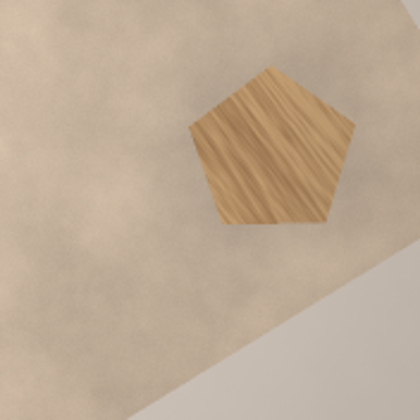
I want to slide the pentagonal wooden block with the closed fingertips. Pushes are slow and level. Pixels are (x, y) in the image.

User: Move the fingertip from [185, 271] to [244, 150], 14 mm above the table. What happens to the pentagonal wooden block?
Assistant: It slides, and turns clockwise by about 15° (seen from above).
